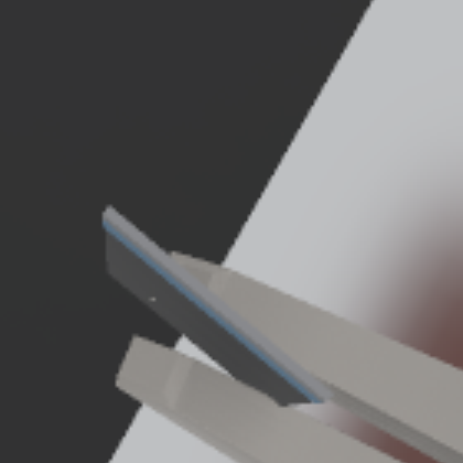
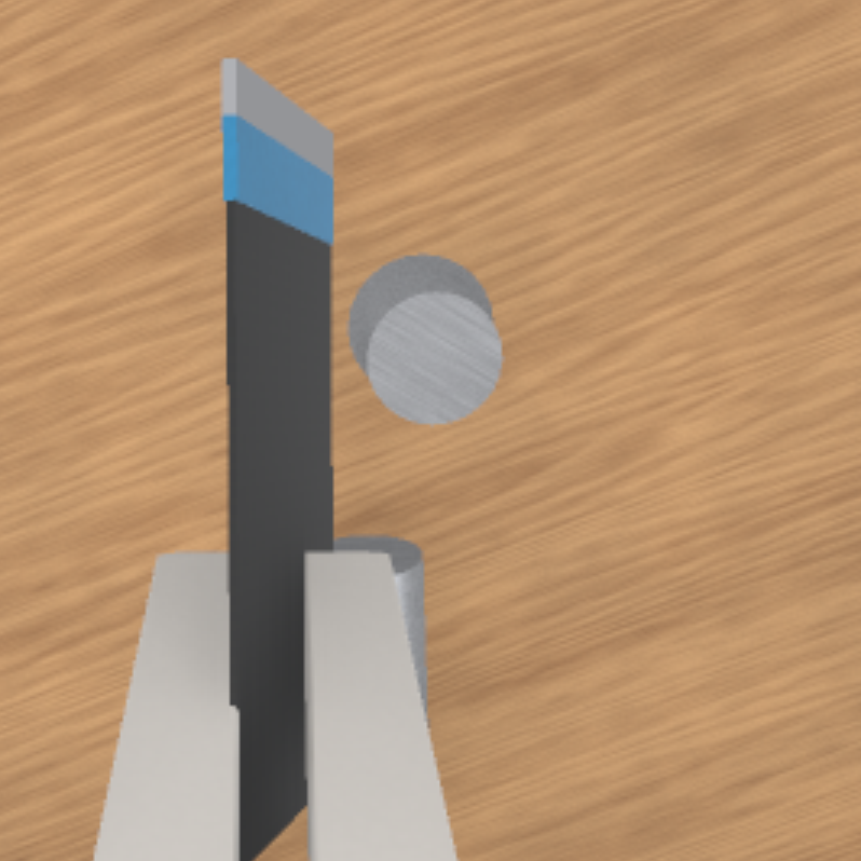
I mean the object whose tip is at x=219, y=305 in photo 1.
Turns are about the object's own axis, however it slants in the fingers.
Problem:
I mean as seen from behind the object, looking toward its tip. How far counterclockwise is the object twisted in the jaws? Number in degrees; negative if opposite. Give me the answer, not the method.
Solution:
+16.0
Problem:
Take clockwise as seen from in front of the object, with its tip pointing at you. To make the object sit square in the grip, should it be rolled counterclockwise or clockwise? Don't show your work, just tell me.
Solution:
counterclockwise
